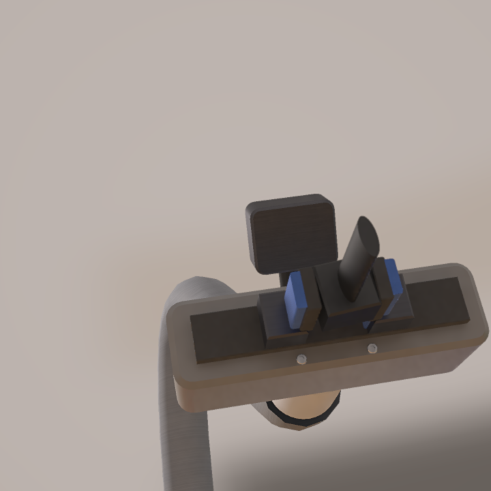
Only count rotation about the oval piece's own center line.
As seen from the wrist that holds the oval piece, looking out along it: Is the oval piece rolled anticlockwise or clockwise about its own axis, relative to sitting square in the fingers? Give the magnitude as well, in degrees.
5° clockwise

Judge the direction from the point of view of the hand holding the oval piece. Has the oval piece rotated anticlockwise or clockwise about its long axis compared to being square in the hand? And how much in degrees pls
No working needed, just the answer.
5° clockwise

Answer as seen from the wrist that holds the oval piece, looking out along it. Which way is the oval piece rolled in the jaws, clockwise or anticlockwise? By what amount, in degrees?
5° clockwise

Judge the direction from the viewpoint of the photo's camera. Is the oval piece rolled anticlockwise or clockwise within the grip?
Anticlockwise
